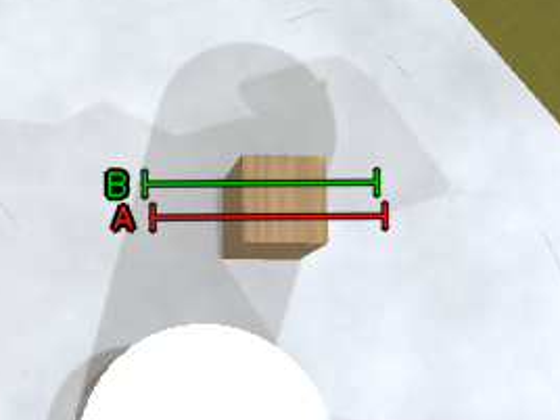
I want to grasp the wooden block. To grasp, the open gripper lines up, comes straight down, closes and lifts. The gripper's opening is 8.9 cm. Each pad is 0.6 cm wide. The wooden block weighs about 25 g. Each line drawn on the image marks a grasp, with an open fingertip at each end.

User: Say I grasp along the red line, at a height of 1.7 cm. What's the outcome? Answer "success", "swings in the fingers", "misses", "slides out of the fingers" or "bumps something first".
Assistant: success
